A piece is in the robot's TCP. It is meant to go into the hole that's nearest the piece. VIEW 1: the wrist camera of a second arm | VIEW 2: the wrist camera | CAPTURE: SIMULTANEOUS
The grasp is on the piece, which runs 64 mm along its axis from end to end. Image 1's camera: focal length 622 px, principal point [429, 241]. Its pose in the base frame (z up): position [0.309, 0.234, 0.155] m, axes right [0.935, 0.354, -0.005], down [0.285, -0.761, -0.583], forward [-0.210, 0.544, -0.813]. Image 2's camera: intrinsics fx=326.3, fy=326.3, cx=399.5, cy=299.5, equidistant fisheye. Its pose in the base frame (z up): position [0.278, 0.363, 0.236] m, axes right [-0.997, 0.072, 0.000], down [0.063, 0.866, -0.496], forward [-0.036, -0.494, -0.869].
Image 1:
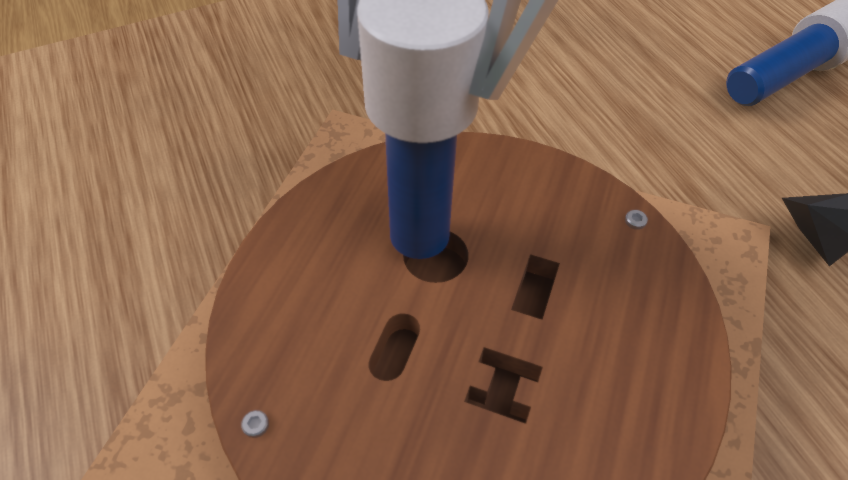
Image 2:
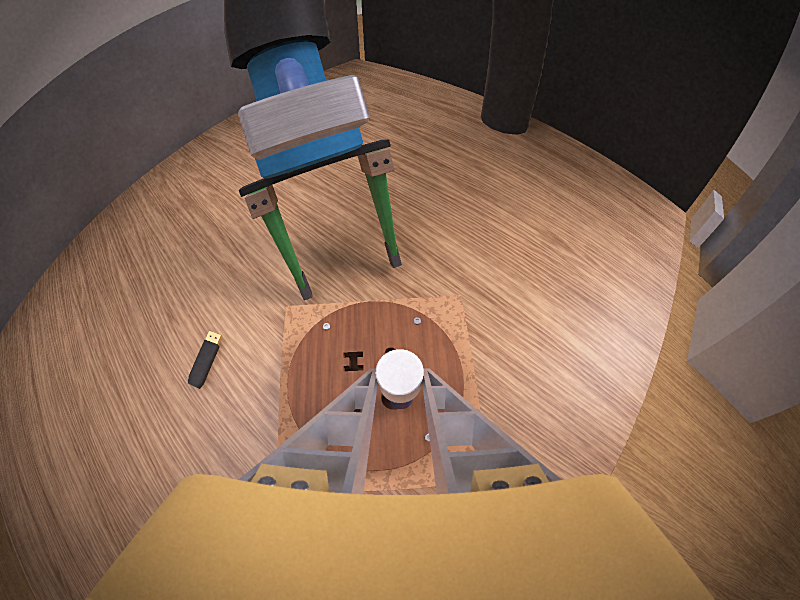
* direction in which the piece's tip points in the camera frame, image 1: [-0.02, 0.60, 0.80]
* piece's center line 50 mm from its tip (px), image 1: [422, 74]
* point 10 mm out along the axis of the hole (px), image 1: [436, 230]
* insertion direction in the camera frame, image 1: [0.00, 0.58, 0.81]

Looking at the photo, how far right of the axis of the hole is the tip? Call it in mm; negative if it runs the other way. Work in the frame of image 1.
-4.0

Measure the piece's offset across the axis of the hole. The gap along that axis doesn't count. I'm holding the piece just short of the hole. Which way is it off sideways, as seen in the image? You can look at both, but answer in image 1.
Left.
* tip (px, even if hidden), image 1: [419, 237]
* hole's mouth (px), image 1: [435, 254]
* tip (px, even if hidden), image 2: [401, 398]
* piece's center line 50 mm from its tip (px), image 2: [400, 379]

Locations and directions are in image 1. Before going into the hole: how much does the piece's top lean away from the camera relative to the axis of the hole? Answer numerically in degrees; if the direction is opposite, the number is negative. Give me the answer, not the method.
0.9

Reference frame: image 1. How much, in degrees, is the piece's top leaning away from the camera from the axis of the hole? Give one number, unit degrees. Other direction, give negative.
0.9

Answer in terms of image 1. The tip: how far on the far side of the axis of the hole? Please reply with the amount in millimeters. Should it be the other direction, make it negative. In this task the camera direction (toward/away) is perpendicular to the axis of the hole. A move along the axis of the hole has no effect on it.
3.2
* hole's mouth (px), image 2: [393, 397]
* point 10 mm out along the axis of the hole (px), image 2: [393, 394]
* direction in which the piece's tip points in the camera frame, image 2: [0.02, 0.47, 0.88]
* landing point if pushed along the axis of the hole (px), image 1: [419, 244]
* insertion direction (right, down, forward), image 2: [0.00, 0.50, 0.87]
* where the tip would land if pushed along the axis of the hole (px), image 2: [401, 399]

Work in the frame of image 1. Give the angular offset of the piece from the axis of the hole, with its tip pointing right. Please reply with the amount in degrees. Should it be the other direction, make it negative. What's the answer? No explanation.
-1.5

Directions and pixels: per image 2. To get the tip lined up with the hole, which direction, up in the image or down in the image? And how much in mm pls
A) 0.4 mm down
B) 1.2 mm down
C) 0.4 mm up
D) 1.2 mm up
D

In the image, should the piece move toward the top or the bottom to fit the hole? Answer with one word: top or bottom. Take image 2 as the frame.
top
